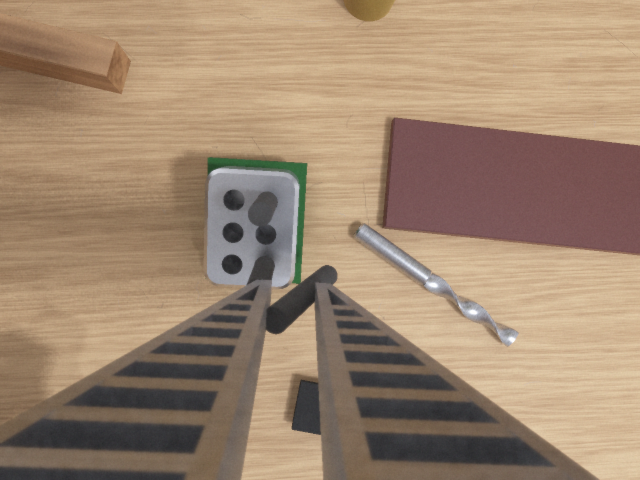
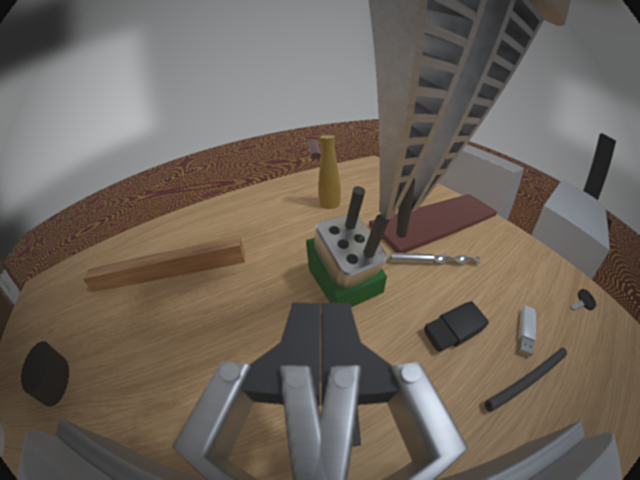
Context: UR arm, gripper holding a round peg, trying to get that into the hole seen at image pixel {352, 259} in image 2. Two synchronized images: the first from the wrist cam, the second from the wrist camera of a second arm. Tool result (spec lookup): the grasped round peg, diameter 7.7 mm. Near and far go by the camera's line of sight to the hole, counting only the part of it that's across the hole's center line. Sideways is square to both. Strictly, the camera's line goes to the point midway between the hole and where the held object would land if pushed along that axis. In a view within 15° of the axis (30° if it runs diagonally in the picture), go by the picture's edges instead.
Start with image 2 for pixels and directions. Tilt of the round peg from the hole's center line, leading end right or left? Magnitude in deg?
right, 11°
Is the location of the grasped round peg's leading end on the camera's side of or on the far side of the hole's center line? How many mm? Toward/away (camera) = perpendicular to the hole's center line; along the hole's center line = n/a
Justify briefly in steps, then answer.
Image 2: leading end at (401, 232), hole at (352, 259)
Image 1: leading end at (327, 275), hole at (232, 264)
Let g be the gap along the axis, d the offset away from image 2's camera, and s the offset to the right in image 2
s ≈ 22.2 mm
In image 2 it looks 26.3 mm out along the axis: 0.58 g + 0.81 d - 0.11 s = 26.3
In image 1 it looks -13.3 mm out along the axis: 0.28 g - 0.87 d + 0.41 s = -13.3
Solving: g = 9.4 mm, d = 28.8 mm
Answer: far side, 28.8 mm
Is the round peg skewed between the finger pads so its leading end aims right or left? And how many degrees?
right, 19°
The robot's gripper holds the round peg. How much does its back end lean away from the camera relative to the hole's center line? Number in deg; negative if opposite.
-16
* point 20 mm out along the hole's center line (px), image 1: (224, 278)
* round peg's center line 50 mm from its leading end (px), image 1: (276, 319)
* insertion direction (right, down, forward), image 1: [-0.04, -0.19, 0.98]
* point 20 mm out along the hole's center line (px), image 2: (359, 239)
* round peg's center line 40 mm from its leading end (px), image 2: (406, 194)
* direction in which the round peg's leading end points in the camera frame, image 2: [0.23, 0.47, 0.85]
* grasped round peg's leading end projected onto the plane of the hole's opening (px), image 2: (397, 241)
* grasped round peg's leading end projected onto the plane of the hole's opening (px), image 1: (326, 268)
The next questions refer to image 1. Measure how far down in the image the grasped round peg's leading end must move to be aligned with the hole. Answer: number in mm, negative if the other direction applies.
-2.1
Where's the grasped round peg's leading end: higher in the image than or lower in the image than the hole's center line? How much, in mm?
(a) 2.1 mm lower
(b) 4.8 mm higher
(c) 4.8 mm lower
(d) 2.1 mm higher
a
